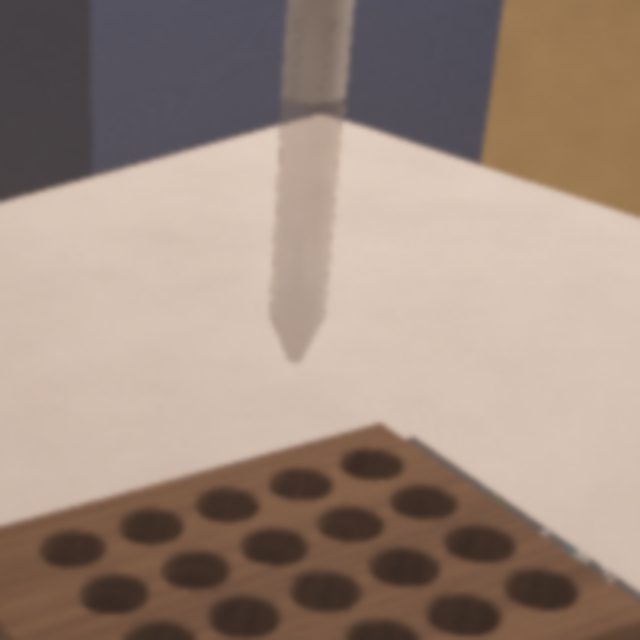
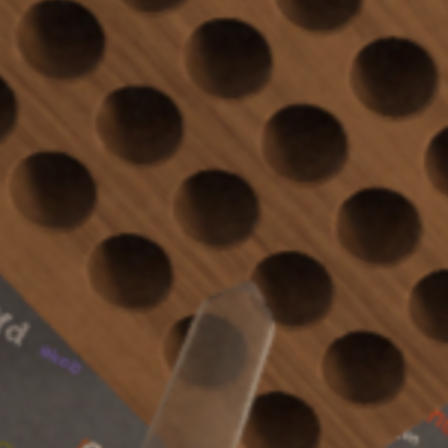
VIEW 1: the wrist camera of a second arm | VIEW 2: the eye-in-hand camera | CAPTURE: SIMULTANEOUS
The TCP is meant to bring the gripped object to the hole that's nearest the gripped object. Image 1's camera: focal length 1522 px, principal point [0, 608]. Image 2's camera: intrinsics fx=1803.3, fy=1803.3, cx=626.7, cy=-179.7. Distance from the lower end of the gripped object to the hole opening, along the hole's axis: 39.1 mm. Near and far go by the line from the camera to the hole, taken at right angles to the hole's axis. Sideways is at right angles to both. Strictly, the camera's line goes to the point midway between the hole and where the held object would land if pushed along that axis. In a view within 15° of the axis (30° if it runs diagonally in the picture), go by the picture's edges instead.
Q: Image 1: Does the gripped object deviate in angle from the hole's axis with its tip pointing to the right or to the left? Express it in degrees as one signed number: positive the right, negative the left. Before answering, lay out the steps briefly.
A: Tip at [294, 359]
50 mm back along its center line: [315, 66]
If it were straight, that would be at [315, 66]
The difference has a component of 0.2 px to the left
At about 6.55 px/mm, that's 0.2 / 6.55 = 0.0 mm
Its rear end leans asin(0.0 / 50) = 0° that way
So: 0

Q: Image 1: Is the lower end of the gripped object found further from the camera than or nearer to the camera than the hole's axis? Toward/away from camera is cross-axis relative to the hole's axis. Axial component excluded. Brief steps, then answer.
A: Image 1: tip at [294, 359], hole at [273, 545]
Image 2: tip at [247, 289], hole at [303, 144]
Let g be the gap along the axis, d the offset away from image 1's camera, and s the offset to the right in image 1
s ≈ 1.3 mm
In image 1 it looks 32.5 mm out along the axis: 0.84 g + 0.54 d = 32.5
In image 2 it looks -0.3 mm across the axis (right is positive): 0.92 d + 0.4 s = -0.3
Solving: g = 39.3 mm, d = -0.9 mm
So: nearer

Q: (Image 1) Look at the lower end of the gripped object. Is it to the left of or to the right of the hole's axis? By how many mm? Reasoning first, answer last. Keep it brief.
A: Tip at [294, 359], hole at [273, 545]
Gap along the axis ≈ 39.1 mm
Pushed straight in, it lands at [279, 548]
Its miss has a component of 6.7 px to the right
Scale that way ≈ 5.36 px/mm
Offset = 6.7 / 5.36 = 1.2 mm
So: right, 1.2 mm

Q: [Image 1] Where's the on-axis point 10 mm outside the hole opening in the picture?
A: [276, 500]

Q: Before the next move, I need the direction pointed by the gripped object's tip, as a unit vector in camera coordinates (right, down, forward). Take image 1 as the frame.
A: [0.04, 0.82, 0.57]

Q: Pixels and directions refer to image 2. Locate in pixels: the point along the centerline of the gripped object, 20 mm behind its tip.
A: [215, 378]

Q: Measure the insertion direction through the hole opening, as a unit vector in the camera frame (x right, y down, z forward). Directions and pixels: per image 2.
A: [-0.01, -0.27, 0.96]

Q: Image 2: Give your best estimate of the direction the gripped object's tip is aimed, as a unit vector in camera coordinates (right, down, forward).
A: [-0.01, -0.26, 0.96]

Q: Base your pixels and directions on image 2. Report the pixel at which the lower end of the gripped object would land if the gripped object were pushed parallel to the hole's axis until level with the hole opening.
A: [297, 152]
